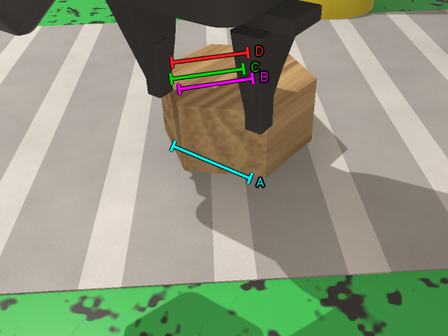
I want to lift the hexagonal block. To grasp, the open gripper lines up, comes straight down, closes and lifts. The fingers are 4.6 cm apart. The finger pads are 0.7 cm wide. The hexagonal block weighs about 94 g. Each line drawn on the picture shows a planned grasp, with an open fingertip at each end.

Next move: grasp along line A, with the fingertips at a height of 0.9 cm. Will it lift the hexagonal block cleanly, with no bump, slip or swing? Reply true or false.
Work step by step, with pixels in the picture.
Open fingertips: (173, 145) and (250, 178)
Way in: a finger hits the hexagonal block at (172, 92).
Answer: false
